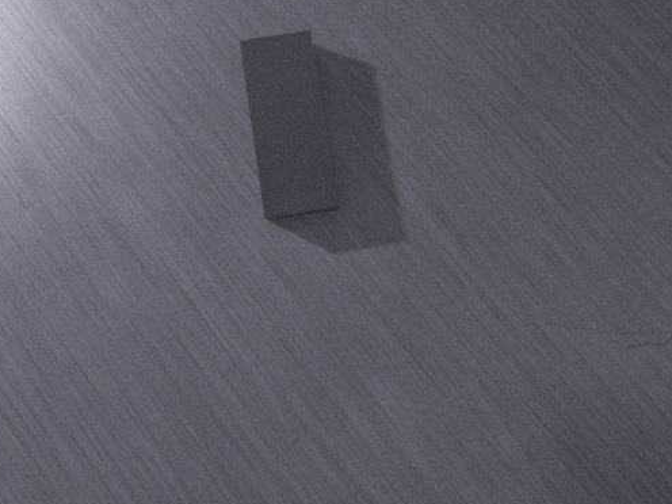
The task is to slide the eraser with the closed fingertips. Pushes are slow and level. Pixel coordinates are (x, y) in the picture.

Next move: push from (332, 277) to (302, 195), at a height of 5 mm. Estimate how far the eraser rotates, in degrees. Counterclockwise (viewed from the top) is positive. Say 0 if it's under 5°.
0
